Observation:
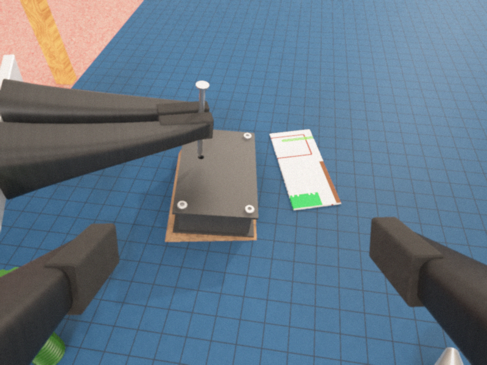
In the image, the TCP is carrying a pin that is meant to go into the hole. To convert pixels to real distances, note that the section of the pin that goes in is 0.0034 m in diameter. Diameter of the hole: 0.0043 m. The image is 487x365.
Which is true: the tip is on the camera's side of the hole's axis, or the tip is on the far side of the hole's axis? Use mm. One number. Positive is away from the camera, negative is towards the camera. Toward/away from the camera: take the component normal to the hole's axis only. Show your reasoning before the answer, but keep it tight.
Tip at [199, 157], hole at [201, 157]
Gap along the axis ≈ 4.6 mm
Pushed straight in, it lands at [199, 161]
Its miss has a component of 4.9 px towards the camera
Scale that way ≈ 1.02 px/mm
Offset = 4.9 / 1.02 = 4.8 mm
Final answer: -4.8
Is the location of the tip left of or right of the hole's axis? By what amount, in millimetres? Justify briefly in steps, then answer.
Tip at [199, 157], hole at [201, 157]
Gap along the axis ≈ 4.6 mm
Pushed straight in, it lands at [199, 161]
Its miss has a component of 1.5 px left
Scale that way ≈ 1.48 px/mm
Offset = 1.5 / 1.48 = 1.0 mm
Final answer: 1.0 mm left
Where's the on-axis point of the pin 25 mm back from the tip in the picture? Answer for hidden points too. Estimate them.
[200, 127]
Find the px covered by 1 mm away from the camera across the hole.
1.0
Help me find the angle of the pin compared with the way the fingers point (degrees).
90
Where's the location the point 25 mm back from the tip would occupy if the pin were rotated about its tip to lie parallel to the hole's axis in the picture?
[200, 127]
